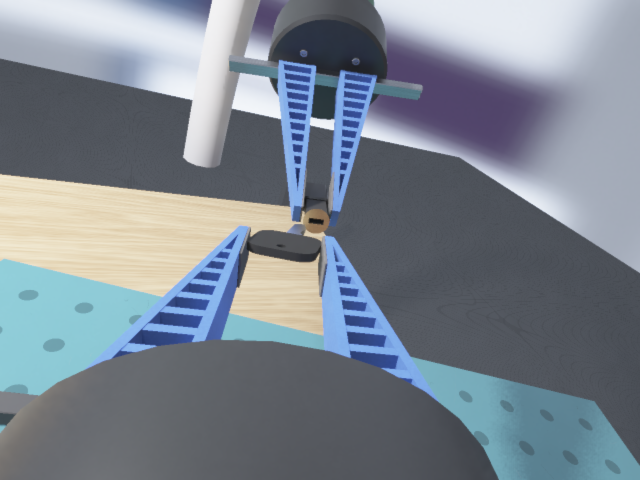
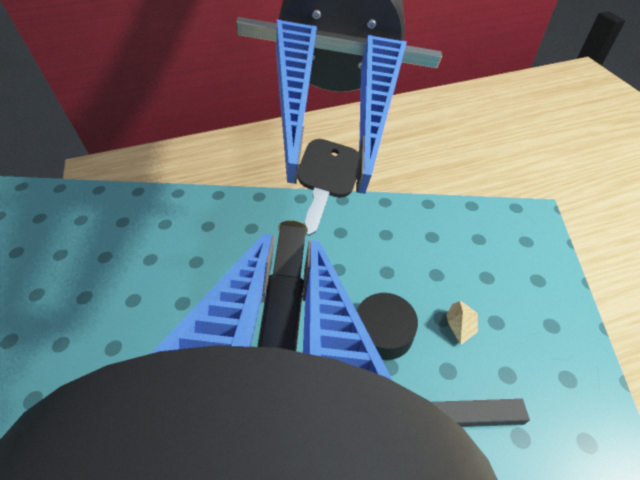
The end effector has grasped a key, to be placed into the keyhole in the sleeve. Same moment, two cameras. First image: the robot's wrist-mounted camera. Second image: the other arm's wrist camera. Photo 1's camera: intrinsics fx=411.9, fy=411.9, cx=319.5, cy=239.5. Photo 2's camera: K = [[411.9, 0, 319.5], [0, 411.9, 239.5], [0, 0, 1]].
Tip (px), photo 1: (302, 226)
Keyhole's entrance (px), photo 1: (316, 221)
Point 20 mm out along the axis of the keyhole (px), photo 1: (317, 236)
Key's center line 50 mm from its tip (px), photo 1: (278, 252)
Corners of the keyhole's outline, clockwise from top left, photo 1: (308, 217), (324, 219), (323, 225), (308, 223)
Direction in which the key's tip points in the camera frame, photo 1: [0.14, -0.23, 0.96]
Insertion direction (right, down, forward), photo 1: [-0.03, -0.39, 0.92]
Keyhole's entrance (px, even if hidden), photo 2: (293, 229)
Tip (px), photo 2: (306, 234)
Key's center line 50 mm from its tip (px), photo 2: (336, 148)
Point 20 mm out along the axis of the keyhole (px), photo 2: (297, 193)
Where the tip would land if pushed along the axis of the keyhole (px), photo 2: (306, 235)
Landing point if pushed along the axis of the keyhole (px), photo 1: (302, 226)
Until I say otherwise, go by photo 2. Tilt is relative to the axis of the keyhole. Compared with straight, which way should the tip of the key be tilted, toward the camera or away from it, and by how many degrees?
Toward the camera, 7.9°
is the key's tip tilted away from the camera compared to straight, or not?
yes
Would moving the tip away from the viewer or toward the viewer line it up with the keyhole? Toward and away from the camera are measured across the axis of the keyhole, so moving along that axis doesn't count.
Toward
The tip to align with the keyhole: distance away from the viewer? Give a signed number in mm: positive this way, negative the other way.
-4
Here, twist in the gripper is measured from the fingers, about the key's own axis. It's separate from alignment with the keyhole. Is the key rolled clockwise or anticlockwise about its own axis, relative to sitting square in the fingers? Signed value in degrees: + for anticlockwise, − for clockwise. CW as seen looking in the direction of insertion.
-0.8
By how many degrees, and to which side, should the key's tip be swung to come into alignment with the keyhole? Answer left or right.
11.3 degrees, right
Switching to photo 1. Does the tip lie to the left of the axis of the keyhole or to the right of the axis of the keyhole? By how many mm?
Left, 7 mm
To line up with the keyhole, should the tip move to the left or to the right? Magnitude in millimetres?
Right, 7 mm
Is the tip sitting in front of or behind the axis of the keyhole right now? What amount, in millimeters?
Behind, 3 mm
